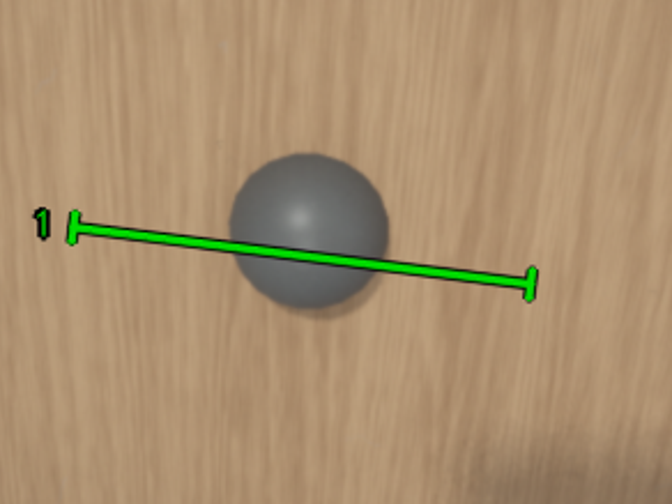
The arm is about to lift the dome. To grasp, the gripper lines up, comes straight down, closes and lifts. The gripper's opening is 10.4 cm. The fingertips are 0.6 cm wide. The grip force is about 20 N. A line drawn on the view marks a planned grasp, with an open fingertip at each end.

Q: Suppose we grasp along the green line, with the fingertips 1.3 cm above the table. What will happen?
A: It slips out of the fingers as they lift.
